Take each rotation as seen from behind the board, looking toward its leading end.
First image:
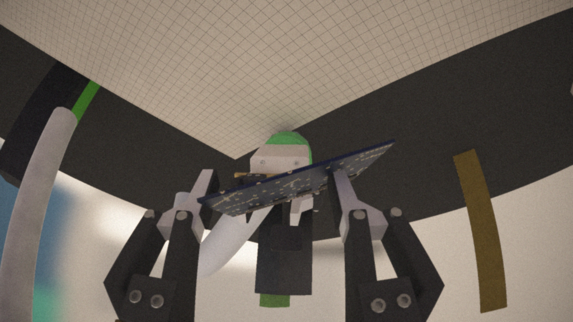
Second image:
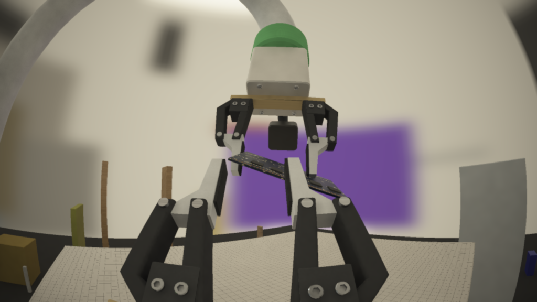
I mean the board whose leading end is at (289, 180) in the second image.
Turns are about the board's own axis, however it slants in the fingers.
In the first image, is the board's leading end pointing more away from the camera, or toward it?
Away
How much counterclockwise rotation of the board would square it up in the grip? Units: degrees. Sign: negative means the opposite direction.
-16.7
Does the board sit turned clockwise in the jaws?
No
